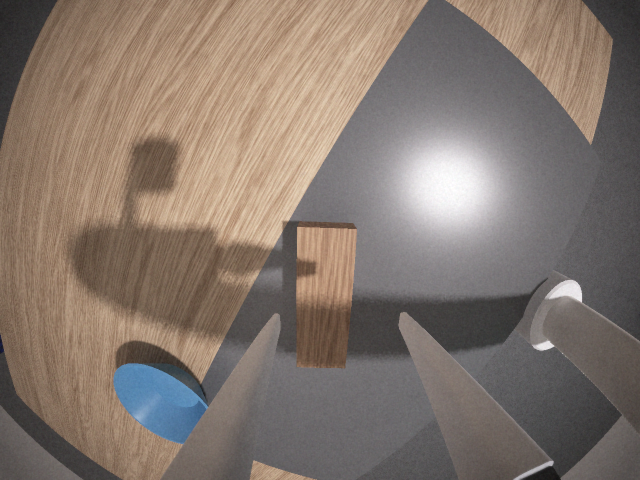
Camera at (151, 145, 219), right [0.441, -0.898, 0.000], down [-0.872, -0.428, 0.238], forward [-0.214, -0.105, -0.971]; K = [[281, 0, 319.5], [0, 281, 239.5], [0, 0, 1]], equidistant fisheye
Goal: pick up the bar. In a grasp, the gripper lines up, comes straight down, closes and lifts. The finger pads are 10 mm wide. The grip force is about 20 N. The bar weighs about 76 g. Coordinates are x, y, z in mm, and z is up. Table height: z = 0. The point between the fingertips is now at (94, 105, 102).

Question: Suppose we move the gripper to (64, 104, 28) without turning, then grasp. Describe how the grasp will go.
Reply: The fingers miss it, and close on air.

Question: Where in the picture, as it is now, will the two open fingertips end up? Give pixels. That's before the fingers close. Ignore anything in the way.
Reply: (279, 303) and (355, 303)

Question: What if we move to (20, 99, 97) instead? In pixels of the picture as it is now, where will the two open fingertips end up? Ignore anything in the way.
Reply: (246, 407) and (339, 410)

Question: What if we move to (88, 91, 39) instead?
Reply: (306, 291) and (388, 290)

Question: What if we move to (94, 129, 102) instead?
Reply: (235, 300) and (358, 302)

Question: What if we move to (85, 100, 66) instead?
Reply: (289, 306) and (383, 305)
